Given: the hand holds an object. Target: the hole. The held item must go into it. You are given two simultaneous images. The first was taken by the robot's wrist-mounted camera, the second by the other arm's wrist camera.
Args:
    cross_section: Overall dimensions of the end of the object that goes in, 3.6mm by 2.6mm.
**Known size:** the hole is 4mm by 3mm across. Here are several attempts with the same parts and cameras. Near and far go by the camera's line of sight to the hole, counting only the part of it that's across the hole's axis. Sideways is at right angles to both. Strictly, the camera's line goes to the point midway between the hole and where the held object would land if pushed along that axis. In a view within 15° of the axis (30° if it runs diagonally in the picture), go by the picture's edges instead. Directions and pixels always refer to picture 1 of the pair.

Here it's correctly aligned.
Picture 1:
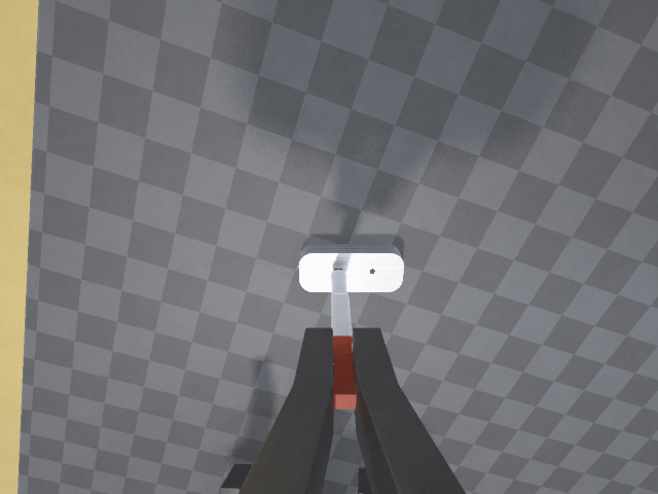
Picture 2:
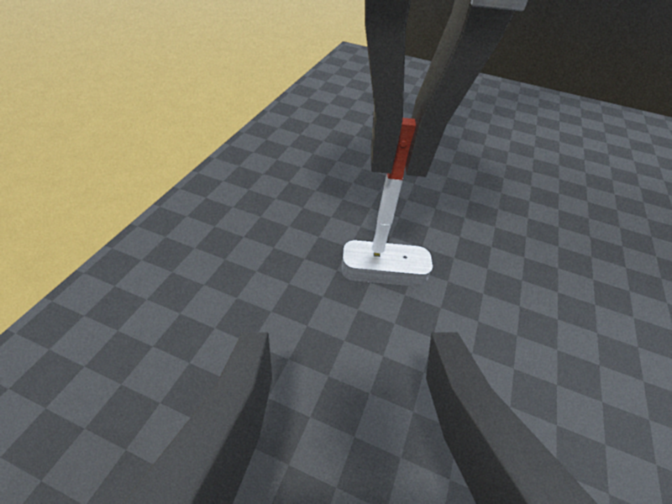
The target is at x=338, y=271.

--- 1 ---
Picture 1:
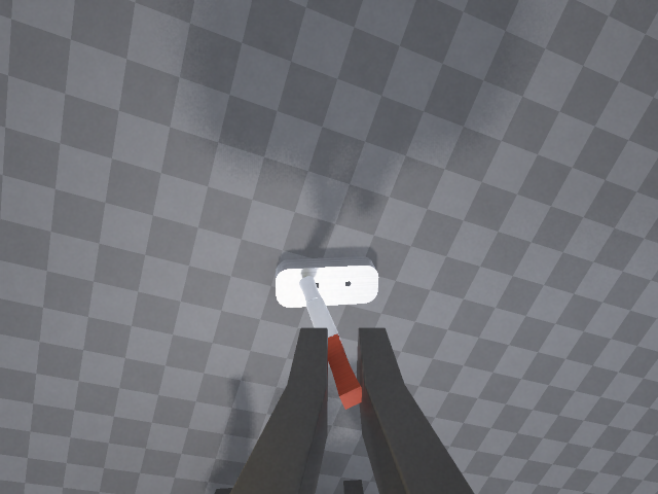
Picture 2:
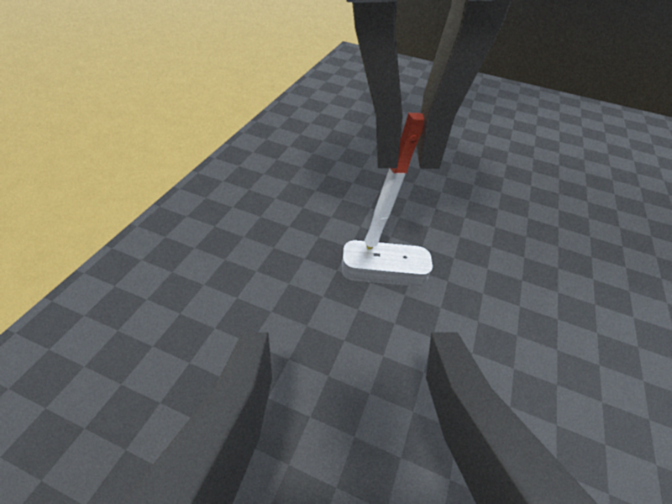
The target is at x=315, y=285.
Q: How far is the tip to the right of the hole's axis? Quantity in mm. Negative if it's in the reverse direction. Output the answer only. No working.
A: -4

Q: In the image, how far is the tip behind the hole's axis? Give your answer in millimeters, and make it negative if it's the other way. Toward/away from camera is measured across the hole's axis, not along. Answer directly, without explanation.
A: -5

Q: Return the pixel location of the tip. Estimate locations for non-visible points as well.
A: x=305, y=278

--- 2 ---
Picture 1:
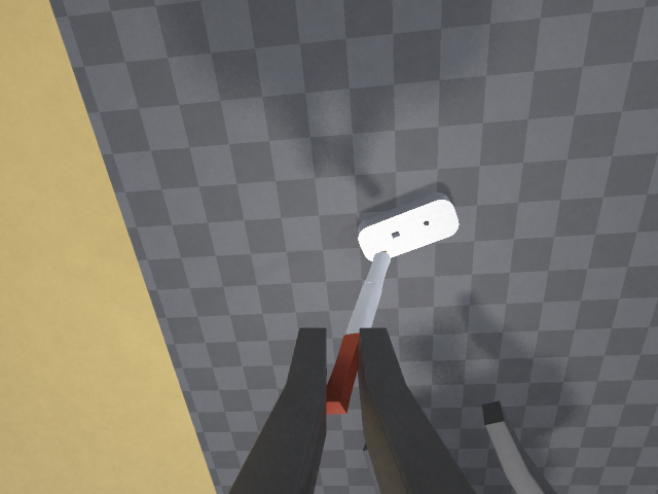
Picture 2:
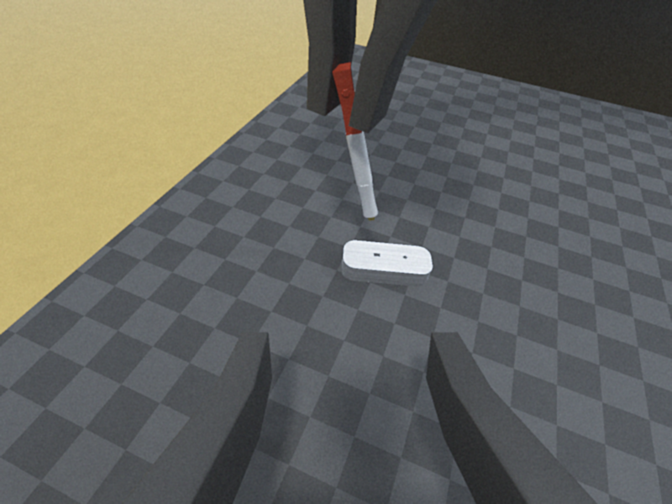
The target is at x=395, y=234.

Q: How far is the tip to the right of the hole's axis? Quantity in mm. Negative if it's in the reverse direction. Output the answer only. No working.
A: -7

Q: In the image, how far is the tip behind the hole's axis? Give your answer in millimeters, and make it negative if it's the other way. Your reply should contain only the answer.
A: -3

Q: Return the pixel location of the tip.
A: x=384, y=252

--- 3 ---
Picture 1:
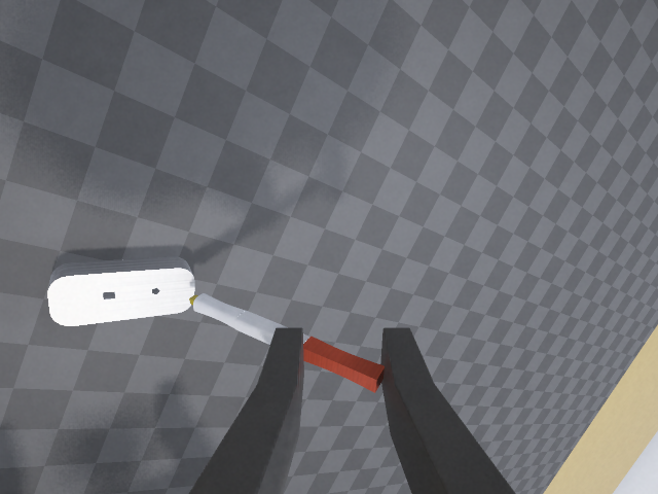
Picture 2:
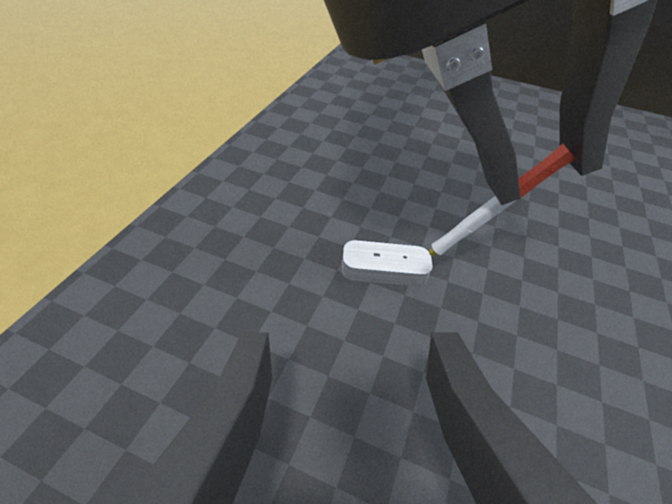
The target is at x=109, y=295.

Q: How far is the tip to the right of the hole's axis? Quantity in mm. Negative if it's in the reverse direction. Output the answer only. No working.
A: 29

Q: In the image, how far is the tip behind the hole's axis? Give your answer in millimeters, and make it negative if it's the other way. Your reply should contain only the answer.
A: 7

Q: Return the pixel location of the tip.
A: x=191, y=298

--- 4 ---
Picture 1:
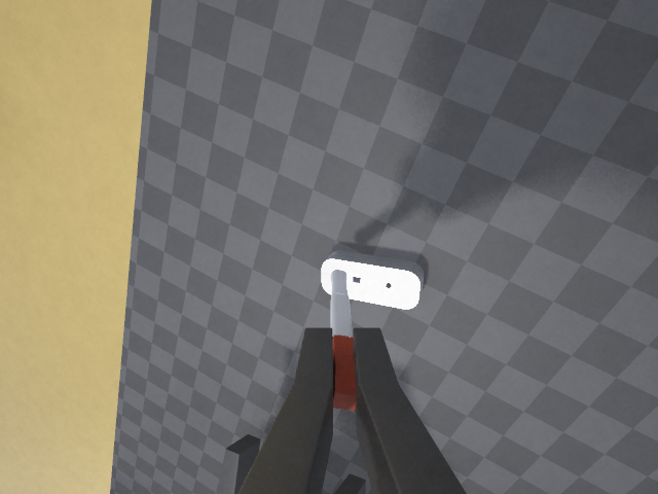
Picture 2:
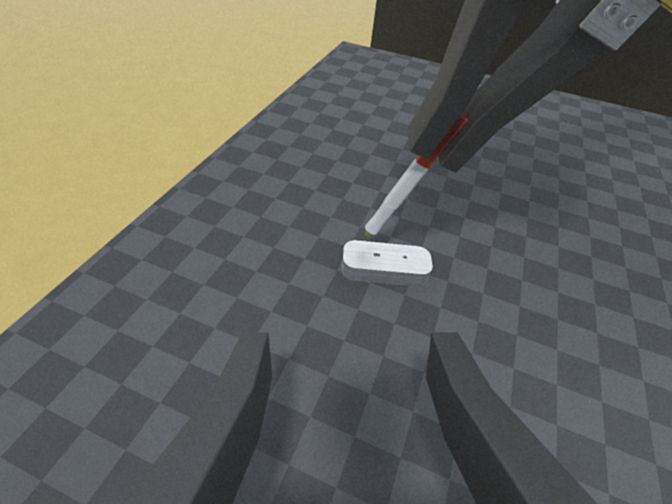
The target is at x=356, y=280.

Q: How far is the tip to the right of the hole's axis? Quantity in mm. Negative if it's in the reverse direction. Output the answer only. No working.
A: -10

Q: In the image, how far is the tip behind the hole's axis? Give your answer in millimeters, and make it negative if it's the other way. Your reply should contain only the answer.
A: -3

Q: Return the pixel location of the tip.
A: x=338, y=271
